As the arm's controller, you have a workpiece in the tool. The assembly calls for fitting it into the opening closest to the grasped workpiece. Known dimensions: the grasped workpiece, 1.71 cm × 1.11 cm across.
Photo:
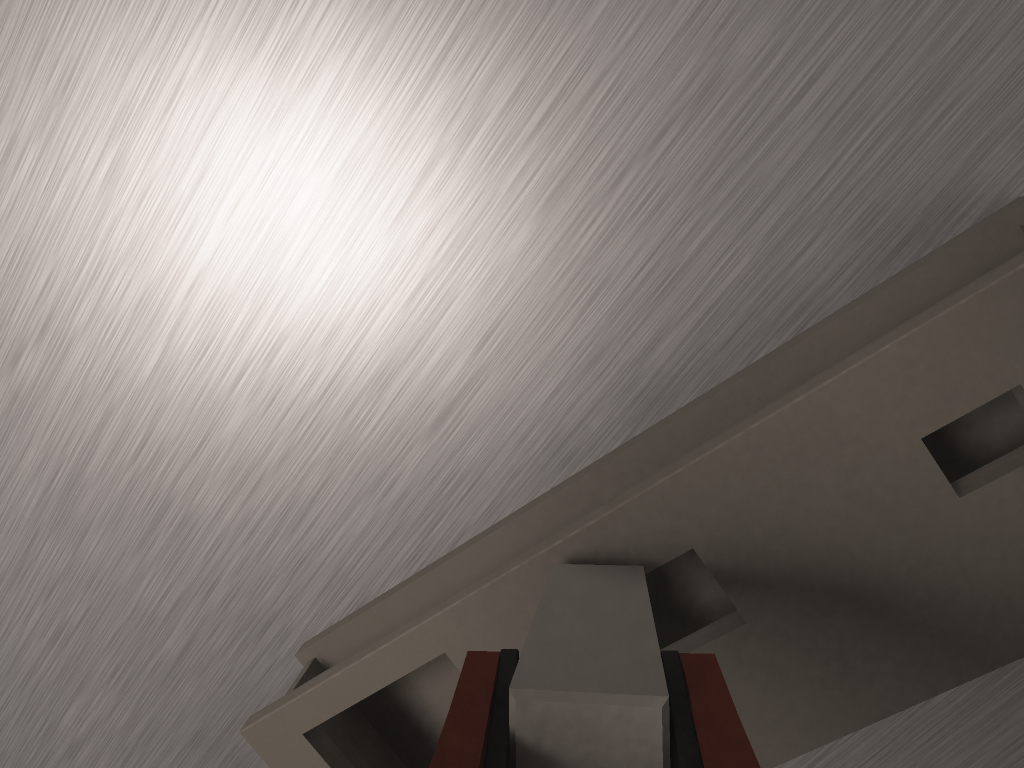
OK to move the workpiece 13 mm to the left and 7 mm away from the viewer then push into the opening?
Not yet. That move goes the wrong way. Tilt the workpiece's rear end 15° away from the viewer, pivoting on its tip. Turn it 33° anticlockwise, as seen from its rear end. Shift the workpiece 13 mm to the right and 7 mm away from the viewer. Then guide it straight in.
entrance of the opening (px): [664, 615]
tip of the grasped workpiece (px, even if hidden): [597, 592]
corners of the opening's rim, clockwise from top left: [585, 608], [692, 548], [746, 623], [638, 678]
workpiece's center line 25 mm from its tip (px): [594, 640]
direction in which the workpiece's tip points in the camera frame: [0.15, 0.02, 0.99]
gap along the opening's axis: 4 mm
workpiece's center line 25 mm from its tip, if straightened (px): [594, 681]
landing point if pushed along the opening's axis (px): [598, 581]
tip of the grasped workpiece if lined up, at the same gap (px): [666, 627]
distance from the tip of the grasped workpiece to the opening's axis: 15 mm
